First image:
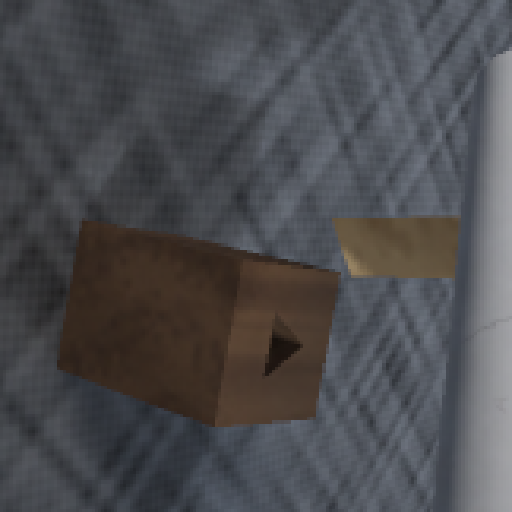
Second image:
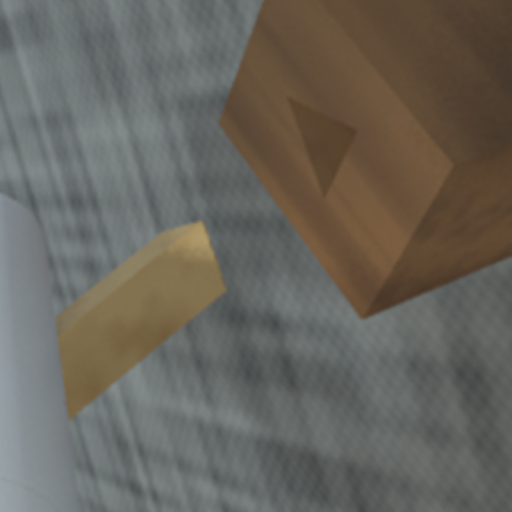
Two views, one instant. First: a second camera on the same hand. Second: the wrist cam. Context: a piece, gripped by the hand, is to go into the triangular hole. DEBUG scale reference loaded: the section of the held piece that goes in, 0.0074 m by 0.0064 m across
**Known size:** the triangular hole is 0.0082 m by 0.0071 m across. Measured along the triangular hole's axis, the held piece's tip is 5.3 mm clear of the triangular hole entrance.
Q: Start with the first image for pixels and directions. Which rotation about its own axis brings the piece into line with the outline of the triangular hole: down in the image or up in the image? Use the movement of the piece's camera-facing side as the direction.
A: up
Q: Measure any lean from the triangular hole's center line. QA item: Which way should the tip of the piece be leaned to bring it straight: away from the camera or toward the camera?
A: The tip should be leaned 15° toward the camera.
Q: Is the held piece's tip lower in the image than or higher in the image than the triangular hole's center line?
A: higher
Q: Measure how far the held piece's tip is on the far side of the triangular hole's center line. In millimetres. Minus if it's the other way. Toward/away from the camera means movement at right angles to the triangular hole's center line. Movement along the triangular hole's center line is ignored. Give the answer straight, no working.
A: 2
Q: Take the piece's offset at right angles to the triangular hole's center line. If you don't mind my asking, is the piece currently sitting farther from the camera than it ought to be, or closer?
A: farther
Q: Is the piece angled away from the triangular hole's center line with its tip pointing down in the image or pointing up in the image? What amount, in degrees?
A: 7° down
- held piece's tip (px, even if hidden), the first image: (350, 240)
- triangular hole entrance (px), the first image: (281, 345)
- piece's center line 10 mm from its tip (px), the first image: (412, 240)
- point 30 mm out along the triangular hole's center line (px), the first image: (506, 404)
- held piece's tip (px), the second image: (199, 245)
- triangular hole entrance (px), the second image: (322, 142)
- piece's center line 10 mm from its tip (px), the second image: (109, 318)
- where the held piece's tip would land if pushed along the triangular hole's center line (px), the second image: (253, 223)
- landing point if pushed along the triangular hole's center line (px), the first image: (314, 232)
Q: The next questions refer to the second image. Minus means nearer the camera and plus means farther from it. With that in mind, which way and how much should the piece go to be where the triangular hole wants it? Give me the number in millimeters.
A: -14 mm
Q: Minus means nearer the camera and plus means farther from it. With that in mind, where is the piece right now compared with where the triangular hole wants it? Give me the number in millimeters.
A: +14 mm
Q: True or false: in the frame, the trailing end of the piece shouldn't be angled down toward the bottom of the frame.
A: True
